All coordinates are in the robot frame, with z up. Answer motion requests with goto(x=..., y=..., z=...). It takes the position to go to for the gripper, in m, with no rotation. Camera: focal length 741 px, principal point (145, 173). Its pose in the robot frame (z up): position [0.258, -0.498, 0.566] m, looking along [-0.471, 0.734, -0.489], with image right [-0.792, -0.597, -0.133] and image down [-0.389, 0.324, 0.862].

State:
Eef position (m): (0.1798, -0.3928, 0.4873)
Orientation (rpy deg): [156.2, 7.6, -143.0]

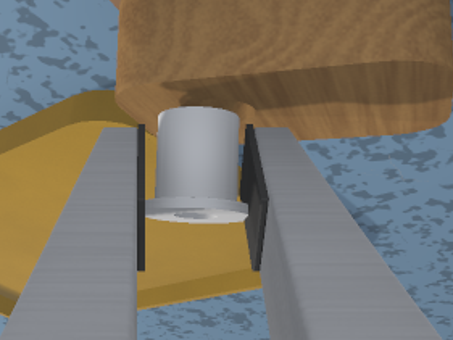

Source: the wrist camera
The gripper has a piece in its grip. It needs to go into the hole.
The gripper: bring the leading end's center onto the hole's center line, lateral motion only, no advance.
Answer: goto(x=0.1739, y=-0.3912, z=0.4855)
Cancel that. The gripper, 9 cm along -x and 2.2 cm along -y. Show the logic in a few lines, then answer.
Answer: Now at (0.1798, -0.3928, 0.4873)
Move by (-0.0900, -0.0220, 0.0000)
x: 0.1798 - 0.0900 = 0.0898
y: -0.3928 - 0.0220 = -0.4148
z: 0.4873 + 0.0000 = 0.4873
Answer: goto(x=0.0898, y=-0.4148, z=0.4873)
